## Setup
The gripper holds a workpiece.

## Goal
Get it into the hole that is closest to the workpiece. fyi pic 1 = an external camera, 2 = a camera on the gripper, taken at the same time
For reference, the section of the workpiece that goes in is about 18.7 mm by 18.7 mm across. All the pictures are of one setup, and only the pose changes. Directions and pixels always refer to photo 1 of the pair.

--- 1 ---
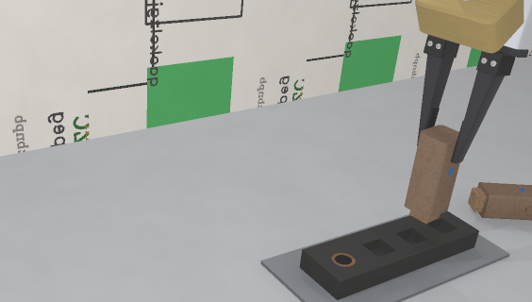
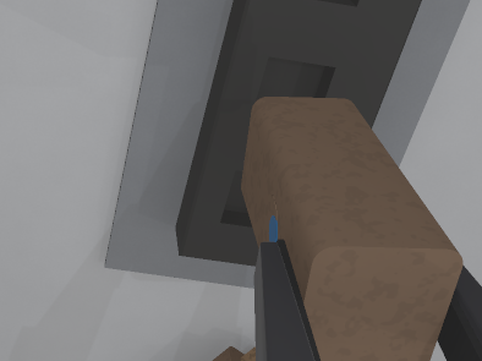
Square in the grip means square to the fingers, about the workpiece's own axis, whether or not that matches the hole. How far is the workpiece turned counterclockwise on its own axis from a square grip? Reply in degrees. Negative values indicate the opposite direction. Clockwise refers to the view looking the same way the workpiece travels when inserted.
-1
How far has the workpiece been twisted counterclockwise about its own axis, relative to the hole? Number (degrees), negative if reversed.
8
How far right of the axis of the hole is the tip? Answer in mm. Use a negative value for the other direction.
6.1
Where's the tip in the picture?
(424, 216)
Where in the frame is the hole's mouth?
(412, 236)

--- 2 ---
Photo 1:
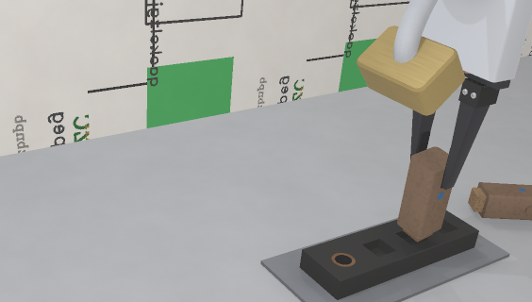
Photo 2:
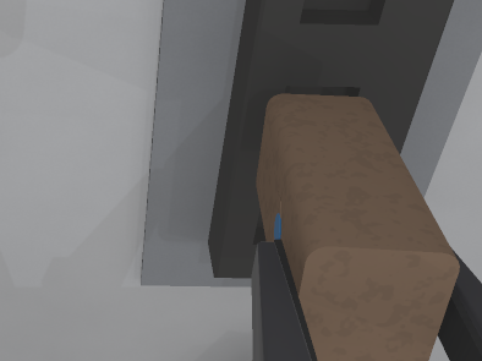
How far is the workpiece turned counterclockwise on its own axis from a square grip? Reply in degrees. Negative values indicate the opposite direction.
0
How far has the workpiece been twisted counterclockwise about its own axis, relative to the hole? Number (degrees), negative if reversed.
1
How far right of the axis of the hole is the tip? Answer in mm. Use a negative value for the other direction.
3.8
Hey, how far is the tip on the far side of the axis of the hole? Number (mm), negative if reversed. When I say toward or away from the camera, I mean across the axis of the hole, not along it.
-0.4
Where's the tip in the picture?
(417, 233)
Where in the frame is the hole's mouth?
(412, 236)

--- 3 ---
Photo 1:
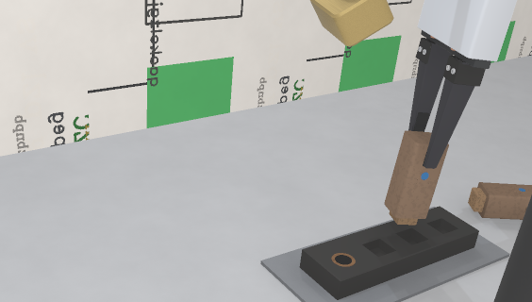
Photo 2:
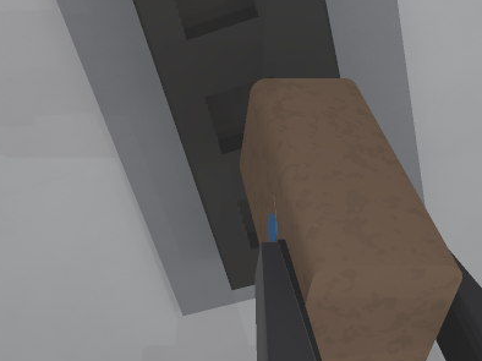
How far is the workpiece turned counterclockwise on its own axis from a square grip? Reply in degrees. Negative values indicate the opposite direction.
0
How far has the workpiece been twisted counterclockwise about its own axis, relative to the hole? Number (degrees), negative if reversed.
-20
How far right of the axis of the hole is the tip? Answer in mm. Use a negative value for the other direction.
-11.7
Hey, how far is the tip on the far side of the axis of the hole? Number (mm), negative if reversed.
3.5
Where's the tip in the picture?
(402, 219)
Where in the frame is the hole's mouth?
(412, 236)

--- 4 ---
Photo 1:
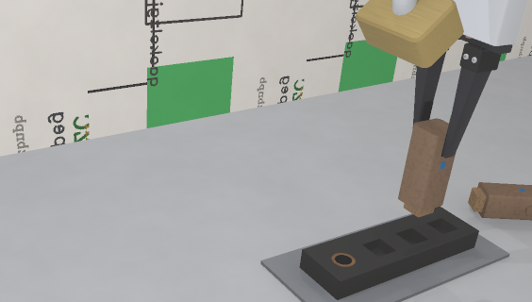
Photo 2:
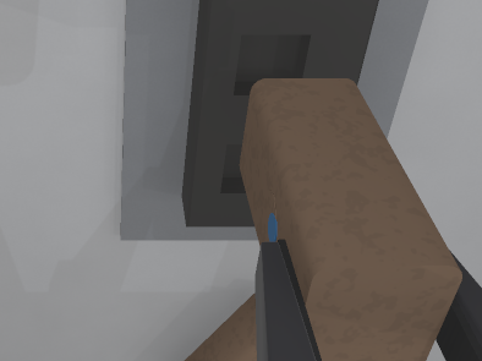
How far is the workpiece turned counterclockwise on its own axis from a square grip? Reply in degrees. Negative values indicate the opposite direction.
0
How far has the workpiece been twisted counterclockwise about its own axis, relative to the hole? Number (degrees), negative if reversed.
0
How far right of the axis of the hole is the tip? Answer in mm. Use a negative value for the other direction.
0.0
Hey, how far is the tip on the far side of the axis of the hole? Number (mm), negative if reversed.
0.0
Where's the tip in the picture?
(418, 210)
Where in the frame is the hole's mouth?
(412, 236)

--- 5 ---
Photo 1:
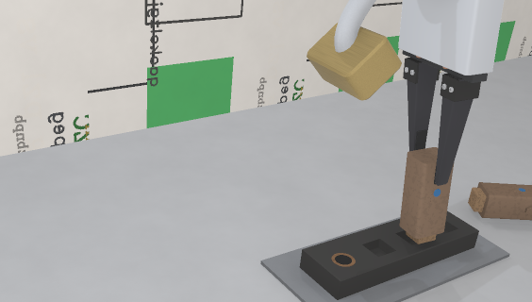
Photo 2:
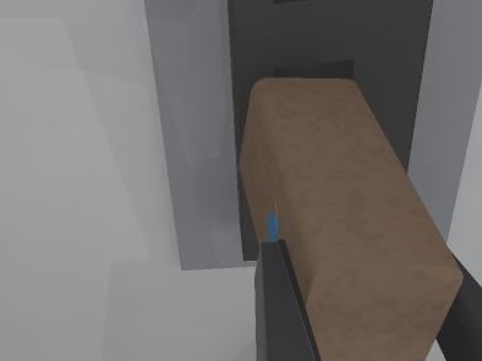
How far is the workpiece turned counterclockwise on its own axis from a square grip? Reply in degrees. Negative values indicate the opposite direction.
-1
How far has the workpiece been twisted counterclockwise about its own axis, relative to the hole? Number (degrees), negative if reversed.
-11
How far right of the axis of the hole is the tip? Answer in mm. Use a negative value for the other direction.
7.4
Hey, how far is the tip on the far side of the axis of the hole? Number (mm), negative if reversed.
-1.5
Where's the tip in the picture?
(420, 237)
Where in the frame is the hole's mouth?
(412, 236)

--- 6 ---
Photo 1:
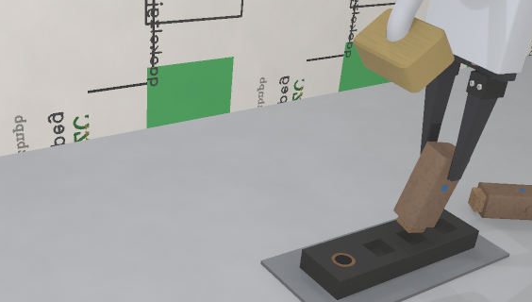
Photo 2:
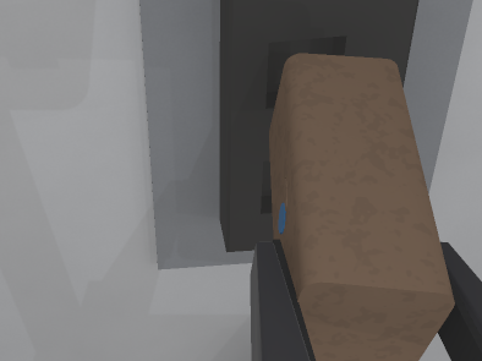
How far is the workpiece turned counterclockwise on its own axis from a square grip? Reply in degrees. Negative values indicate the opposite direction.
1
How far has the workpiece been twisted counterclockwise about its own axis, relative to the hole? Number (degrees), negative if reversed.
-6
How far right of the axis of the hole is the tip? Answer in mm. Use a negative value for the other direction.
-4.0
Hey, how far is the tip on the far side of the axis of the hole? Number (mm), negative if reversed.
1.3
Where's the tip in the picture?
(409, 226)
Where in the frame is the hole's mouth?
(412, 236)
